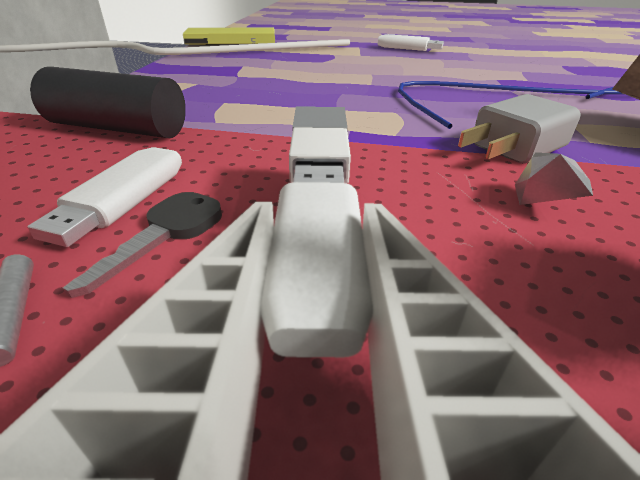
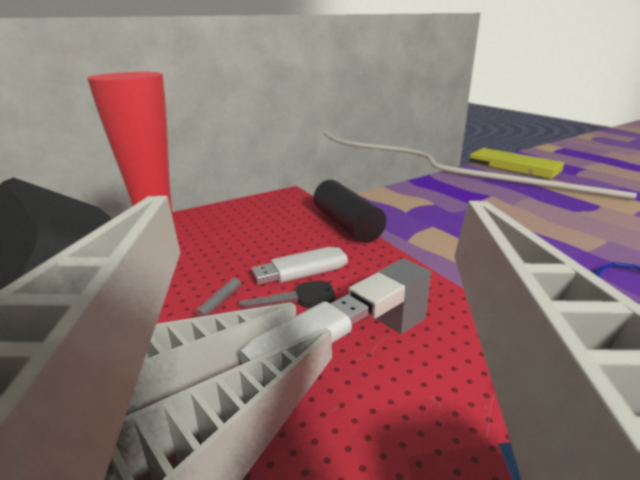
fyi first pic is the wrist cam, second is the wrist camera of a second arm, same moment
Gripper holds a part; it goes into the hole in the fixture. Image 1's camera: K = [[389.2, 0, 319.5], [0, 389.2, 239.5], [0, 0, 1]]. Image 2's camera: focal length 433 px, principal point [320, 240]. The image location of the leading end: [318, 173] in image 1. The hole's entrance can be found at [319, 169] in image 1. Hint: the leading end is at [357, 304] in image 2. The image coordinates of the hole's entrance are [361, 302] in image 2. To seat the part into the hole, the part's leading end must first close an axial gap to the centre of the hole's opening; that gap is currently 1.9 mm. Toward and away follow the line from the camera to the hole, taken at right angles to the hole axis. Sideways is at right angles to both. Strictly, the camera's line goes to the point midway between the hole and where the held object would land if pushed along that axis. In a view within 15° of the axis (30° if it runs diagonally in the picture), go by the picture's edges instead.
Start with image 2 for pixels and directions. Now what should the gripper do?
It's lined up and straight, so push it straight in.
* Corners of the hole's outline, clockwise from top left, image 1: [295, 160], [343, 161], [342, 178], [295, 177]
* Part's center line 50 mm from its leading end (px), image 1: [316, 326]
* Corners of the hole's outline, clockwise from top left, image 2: [351, 291], [372, 304], [372, 314], [351, 301]
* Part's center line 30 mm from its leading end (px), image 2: [301, 335]
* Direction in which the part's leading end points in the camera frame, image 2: [0.76, -0.31, 0.58]
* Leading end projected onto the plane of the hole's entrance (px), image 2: [361, 302]
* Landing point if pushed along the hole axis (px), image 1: [318, 170]
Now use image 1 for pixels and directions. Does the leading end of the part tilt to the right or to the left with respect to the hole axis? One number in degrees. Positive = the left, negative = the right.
0
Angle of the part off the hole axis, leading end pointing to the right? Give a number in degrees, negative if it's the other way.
0
